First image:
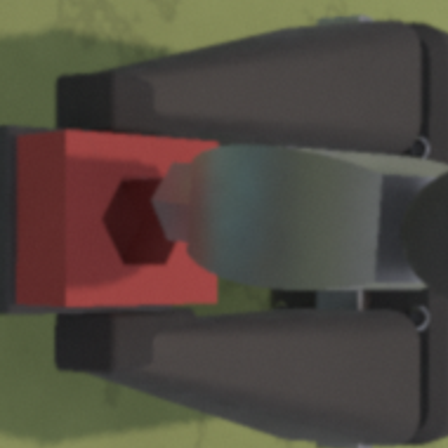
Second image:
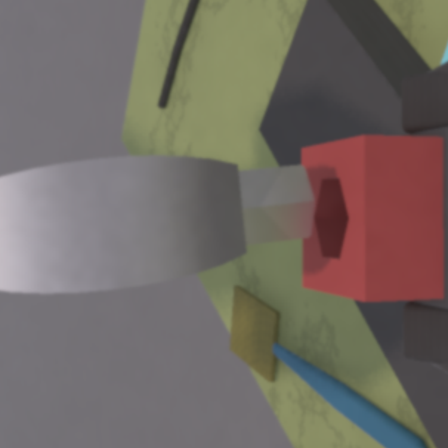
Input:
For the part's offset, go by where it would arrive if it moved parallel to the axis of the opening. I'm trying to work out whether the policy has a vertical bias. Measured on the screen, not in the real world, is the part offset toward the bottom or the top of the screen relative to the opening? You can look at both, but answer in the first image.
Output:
Top

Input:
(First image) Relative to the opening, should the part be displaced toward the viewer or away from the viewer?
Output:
Toward the viewer

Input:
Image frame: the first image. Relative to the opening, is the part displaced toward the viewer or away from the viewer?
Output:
Away from the viewer

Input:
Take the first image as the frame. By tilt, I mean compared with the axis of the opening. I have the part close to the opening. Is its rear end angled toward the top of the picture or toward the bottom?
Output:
Bottom

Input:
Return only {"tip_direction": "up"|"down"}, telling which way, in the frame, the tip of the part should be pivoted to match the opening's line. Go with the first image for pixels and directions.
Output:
{"tip_direction": "down"}
